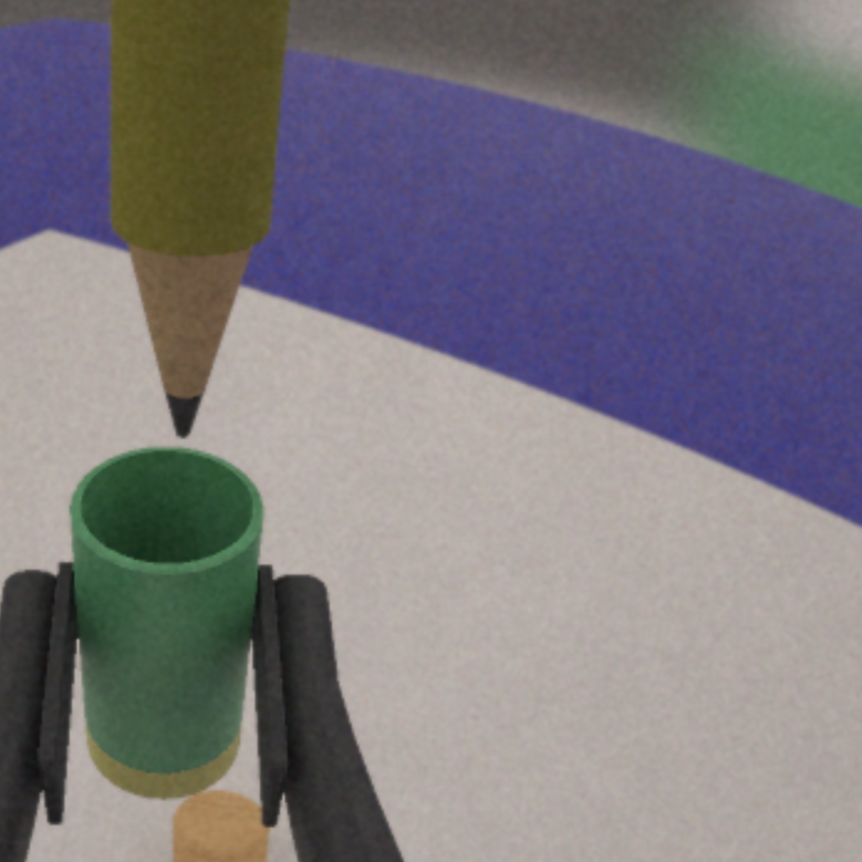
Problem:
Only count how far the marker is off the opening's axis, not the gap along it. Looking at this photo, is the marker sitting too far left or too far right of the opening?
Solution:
It's sitting too far right.
